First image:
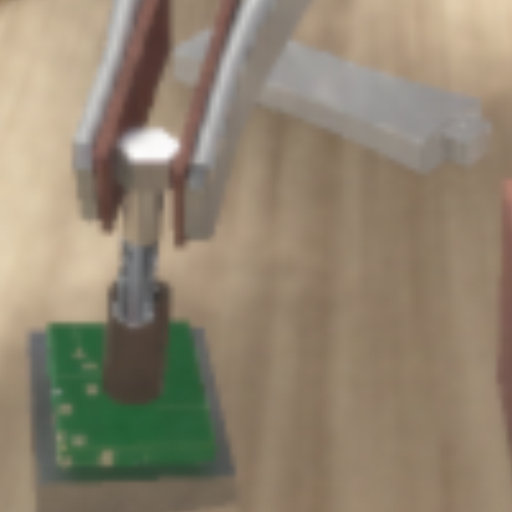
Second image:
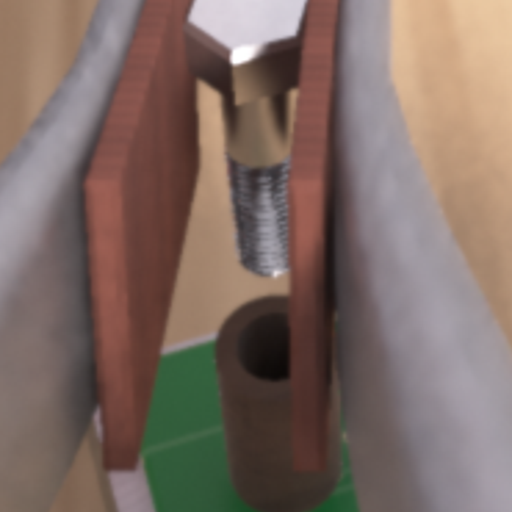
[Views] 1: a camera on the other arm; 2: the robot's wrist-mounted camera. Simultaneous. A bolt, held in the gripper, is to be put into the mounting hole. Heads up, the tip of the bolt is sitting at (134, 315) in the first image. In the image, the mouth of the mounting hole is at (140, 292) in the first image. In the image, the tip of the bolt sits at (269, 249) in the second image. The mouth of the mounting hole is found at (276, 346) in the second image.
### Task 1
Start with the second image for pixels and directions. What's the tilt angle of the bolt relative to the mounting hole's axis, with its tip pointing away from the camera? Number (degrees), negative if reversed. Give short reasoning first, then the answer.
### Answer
If it were straight, the bolt would be seen about 36° from end-on
It's seen about 36° from end-on
Its rear end leans 36 - 36 = 0°
Answer: 0

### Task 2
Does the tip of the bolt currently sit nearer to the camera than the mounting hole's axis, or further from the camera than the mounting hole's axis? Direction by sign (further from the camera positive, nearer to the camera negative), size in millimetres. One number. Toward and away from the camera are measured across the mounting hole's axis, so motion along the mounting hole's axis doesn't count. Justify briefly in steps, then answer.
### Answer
The second image: tip at (269, 249), mounting hole at (276, 346)
The first image: tip at (134, 315), mounting hole at (140, 292)
Let g be the gap along the axis, d the offset away from the second image's camera, and s the offset to the right in the second image
s ≈ 0.1 mm
In the second image it looks 6.8 mm out along the axis: 0.54 g + 0.84 d = 6.8
In the first image it looks -3.0 mm out along the axis: 0.81 g - 0.58 d + 0.04 s = -3.0
Solving: g = 1.4 mm, d = 7.2 mm
Answer: 7.2
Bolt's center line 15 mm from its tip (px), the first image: (142, 219)
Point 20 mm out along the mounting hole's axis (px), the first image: (151, 166)
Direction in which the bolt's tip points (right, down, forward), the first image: [-0.14, 0.86, 0.49]
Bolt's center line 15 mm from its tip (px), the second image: (258, 116)
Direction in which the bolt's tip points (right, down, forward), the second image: [0.00, 0.72, 0.69]
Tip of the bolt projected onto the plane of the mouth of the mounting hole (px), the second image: (270, 261)
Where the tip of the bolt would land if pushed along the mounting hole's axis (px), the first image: (133, 323)
